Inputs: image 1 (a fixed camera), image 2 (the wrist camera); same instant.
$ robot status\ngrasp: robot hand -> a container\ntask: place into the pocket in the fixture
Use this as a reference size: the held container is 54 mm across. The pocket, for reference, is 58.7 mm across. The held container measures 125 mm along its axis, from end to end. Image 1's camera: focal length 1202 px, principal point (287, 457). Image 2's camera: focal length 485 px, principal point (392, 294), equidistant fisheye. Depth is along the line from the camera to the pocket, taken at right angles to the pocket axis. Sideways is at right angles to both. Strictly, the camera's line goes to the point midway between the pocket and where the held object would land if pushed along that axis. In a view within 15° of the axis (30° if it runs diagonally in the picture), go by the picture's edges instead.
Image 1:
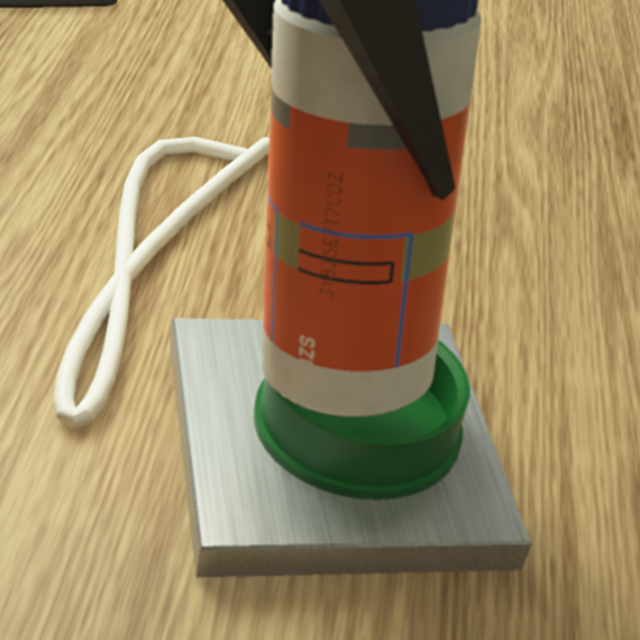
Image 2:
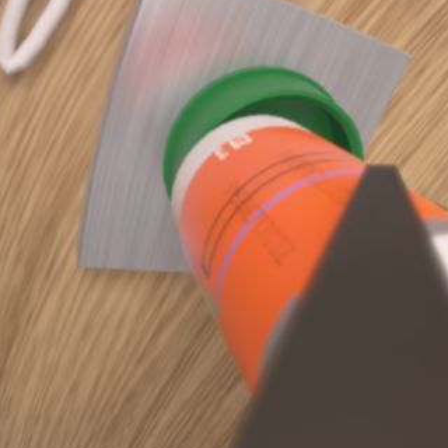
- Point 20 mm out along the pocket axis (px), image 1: (380, 324)
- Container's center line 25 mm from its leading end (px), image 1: (352, 301)
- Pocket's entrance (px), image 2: (277, 184)
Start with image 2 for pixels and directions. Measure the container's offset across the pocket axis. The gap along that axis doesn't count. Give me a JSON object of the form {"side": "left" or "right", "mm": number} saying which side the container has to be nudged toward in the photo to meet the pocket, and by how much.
{"side": "right", "mm": 9}
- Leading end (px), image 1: (346, 371)
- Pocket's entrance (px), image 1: (369, 373)
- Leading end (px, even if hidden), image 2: (253, 197)
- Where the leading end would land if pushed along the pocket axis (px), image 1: (344, 381)
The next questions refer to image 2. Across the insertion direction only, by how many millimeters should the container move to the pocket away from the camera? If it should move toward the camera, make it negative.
+4 mm
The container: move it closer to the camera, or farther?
Farther
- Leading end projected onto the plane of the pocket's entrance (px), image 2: (249, 191)
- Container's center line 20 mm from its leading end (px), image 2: (274, 221)
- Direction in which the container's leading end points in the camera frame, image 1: [-0.04, 0.81, 0.59]
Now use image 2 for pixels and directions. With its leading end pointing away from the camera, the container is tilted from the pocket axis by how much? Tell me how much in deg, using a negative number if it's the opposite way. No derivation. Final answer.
8
